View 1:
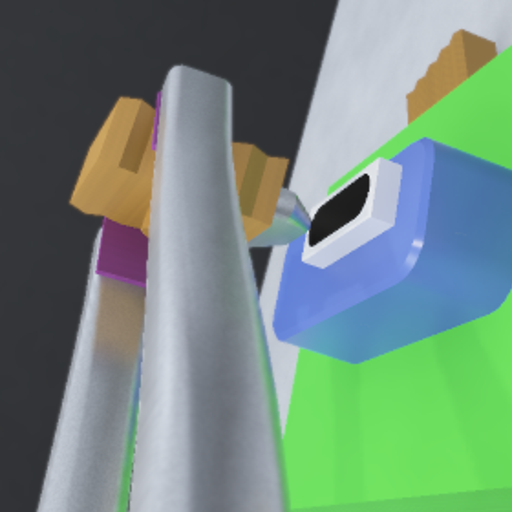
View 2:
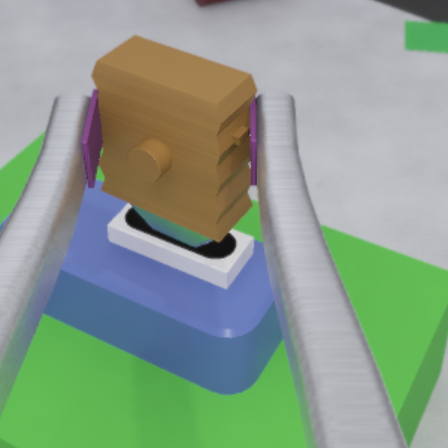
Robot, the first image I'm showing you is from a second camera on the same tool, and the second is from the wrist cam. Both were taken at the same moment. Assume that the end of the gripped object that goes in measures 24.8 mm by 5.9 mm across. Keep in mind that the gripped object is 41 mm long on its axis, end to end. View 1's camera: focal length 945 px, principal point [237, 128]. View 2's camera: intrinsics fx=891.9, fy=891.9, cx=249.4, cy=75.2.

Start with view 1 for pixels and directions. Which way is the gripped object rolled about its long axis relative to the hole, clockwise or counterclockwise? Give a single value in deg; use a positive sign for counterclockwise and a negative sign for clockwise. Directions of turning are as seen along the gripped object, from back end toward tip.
-3

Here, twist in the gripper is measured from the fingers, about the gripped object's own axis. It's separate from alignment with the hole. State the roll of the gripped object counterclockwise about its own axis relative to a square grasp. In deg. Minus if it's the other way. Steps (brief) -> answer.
Across its tip, its midline runs from [296, 239] to [299, 224]
Square in the fingers, that would run from [297, 237] to [297, 226]
So it's rolled about 31° clockwise
Final answer: -31

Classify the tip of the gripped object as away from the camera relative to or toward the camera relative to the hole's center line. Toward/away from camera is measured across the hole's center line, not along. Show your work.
View 1: tip at [297, 231], hole at [337, 211]
View 2: tip at [176, 233], hole at [179, 229]
Let g be the gap along the axis, d the offset away from view 1's camera, and s the offset downward in view 1
s ≈ 6.3 mm
In view 1 it looks 5.8 mm out along the axis: 0.94 g + 0.34 d - 0.01 s = 5.8
In view 2 it looks -0.7 mm across the axis (right is positive): -0.53 d - 0.85 s = -0.7
Solving: g = 9.4 mm, d = -8.8 mm
Final answer: Toward

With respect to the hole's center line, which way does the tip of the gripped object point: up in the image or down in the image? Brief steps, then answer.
Tip at [297, 231]
30 mm back along its center line: [151, 175]
If it were straight, that would be at [150, 180]
The difference has a component of 5.6 px up in the image
At about 5.46 px/mm, that's 5.6 / 5.46 = 1.0 mm
Its back end leans asin(1.0 / 30) = 2° that way, so its tip points down in the image
Final answer: Down
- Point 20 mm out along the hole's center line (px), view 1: [246, 179]
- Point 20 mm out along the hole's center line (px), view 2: [176, 162]
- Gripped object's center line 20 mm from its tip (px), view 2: [175, 158]
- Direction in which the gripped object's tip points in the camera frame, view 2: [-0.03, 0.85, 0.53]
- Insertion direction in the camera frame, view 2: [-0.01, 0.83, 0.56]
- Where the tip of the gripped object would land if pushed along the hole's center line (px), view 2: [178, 264]
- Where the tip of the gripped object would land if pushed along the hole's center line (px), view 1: [341, 247]

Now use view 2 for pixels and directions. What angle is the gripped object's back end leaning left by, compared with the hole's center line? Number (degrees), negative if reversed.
-1
